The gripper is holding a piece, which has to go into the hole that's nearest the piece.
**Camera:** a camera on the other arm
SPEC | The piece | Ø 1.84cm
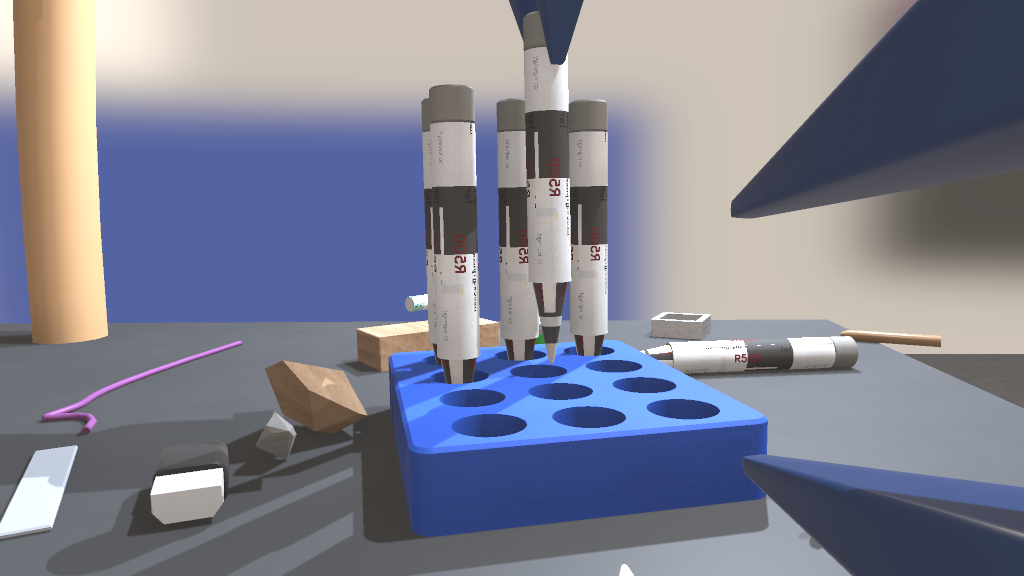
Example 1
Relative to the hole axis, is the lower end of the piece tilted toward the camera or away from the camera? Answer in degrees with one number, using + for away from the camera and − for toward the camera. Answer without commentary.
-1
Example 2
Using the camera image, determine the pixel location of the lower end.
[551, 362]
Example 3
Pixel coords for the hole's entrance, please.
[538, 371]
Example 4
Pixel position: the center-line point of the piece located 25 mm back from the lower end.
[550, 306]
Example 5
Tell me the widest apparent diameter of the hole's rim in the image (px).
58
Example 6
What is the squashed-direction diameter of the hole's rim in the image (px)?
13
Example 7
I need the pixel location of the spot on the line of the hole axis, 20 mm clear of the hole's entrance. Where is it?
[537, 325]
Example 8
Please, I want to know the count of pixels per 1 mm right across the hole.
2.3
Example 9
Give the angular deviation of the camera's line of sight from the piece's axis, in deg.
79
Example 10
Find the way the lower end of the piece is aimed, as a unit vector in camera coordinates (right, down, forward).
[0.02, 1.00, 0.09]
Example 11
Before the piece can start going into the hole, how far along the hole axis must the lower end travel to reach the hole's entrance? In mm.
4 mm
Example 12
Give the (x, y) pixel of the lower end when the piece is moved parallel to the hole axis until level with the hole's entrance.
[551, 370]
